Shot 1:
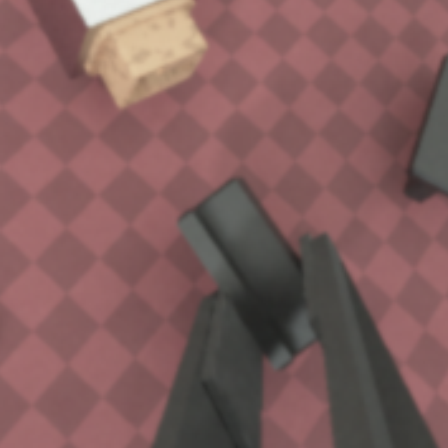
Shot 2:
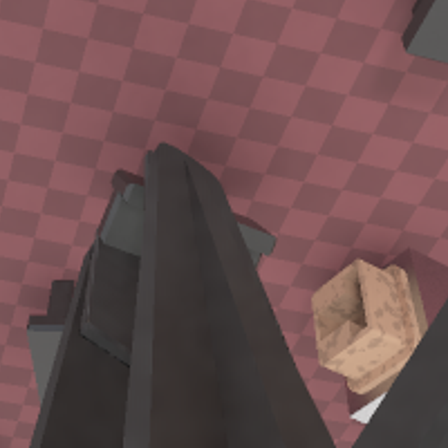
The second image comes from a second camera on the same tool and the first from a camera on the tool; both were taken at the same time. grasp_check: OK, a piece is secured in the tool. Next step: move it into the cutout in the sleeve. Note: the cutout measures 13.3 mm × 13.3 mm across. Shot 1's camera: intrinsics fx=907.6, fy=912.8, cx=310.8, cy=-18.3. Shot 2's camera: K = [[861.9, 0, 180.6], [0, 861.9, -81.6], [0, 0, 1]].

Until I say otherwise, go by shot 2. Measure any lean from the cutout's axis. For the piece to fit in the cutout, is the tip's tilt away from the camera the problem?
No
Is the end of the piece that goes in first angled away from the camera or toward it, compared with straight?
toward
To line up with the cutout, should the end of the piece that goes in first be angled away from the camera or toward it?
away
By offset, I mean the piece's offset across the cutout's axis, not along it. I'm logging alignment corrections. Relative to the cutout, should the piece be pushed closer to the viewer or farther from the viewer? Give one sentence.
It should be pushed farther from the viewer.
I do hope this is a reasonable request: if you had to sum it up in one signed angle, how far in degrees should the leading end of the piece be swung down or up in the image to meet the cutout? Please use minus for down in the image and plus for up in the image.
-4°
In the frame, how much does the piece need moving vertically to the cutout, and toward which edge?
2.0 mm, toward the bottom edge
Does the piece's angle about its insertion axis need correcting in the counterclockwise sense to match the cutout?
No.
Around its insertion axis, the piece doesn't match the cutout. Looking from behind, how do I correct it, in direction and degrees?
Clockwise by 40°
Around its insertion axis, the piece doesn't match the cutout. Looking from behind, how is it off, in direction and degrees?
Counter-clockwise by 40°
